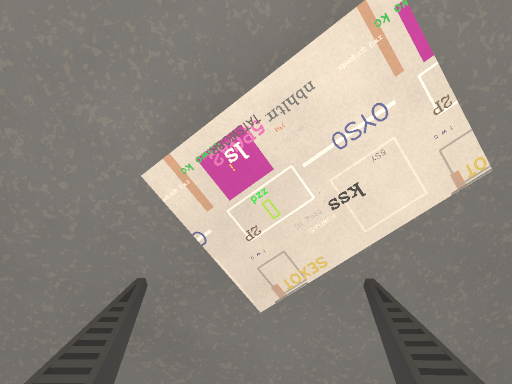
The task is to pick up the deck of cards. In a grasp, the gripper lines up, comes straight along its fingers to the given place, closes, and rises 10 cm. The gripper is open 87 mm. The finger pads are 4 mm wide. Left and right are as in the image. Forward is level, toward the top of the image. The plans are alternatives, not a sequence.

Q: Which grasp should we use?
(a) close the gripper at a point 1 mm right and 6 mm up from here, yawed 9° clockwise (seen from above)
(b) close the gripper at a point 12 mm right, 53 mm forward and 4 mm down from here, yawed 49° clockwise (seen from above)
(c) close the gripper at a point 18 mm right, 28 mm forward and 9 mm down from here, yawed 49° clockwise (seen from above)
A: (b)

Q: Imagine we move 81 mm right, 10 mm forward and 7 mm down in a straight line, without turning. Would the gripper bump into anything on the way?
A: Yes

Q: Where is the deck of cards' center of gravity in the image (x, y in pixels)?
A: (310, 167)

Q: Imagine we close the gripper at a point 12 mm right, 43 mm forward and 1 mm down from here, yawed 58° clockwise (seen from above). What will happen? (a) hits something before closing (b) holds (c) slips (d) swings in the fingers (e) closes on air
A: b

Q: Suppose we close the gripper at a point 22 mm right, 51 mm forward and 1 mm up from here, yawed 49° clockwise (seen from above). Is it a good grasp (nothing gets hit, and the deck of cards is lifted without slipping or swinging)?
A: Yes.

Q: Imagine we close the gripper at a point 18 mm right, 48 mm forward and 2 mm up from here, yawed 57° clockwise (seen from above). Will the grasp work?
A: Yes
